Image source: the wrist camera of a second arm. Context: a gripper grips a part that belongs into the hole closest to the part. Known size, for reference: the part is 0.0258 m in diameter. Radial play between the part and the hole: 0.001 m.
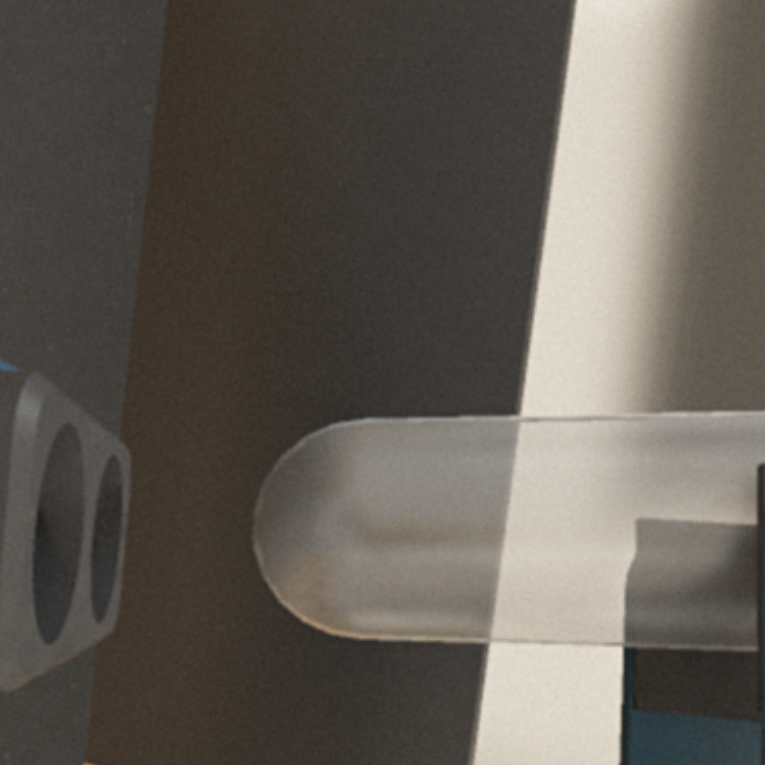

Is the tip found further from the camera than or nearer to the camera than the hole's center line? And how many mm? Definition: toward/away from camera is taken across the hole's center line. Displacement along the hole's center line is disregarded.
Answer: further, 1 mm
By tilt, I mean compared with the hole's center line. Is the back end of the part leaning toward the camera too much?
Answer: Yes
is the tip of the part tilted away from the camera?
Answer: yes
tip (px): [254, 528]
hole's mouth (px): [61, 534]
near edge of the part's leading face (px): [253, 528]
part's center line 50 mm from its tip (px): [718, 531]
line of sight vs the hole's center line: 78 degrees
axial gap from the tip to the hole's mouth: 24 mm
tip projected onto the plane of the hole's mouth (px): [64, 512]
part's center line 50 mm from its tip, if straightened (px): [704, 567]
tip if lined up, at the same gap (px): [252, 551]
